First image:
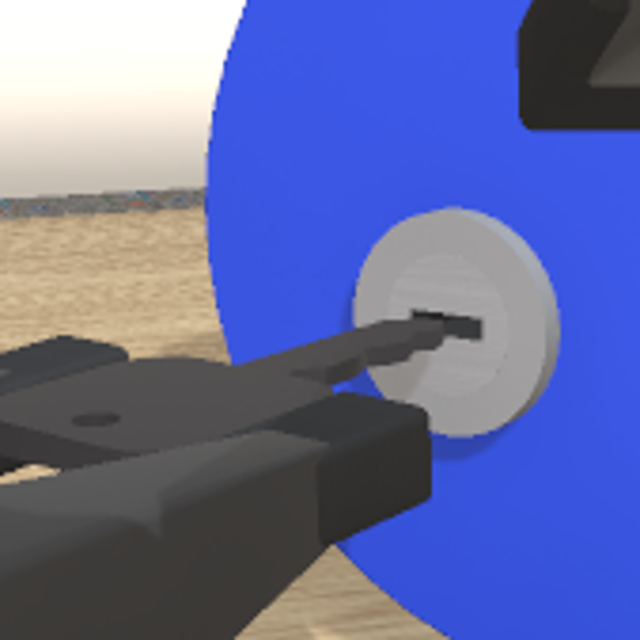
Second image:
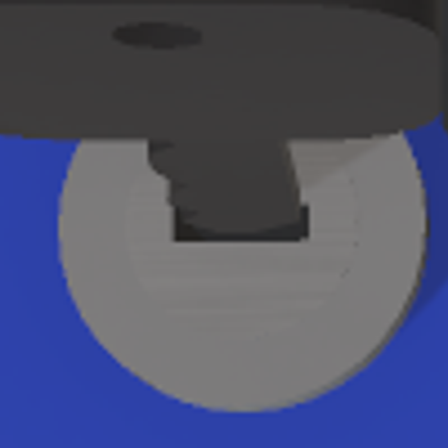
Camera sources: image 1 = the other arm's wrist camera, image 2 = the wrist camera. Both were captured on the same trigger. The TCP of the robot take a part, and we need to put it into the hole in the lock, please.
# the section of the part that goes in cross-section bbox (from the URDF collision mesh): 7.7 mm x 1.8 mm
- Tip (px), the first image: [434, 329]
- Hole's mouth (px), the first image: [446, 325]
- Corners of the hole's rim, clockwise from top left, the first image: [411, 308], [482, 318], [482, 341], [411, 331]
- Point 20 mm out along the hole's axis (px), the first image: [322, 365]
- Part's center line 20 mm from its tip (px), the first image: [294, 373]
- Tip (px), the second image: [236, 216]
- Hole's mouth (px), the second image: [241, 223]
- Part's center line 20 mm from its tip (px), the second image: [206, 135]
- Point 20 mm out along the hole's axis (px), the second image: [183, 154]
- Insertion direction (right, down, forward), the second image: [0.07, 0.11, 0.99]
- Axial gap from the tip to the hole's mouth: 2.1 mm
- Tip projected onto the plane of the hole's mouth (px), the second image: [241, 223]
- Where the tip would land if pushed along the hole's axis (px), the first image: [446, 325]

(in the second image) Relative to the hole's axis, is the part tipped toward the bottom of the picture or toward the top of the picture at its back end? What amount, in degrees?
2° up

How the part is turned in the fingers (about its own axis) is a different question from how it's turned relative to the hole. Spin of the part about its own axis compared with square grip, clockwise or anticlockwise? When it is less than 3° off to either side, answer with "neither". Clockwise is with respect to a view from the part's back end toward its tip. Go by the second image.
neither

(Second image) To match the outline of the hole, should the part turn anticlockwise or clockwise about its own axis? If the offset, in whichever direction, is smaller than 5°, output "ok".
ok

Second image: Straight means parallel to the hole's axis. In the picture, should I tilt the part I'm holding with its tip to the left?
No

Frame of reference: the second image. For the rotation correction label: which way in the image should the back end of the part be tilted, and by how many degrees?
Left, 4°
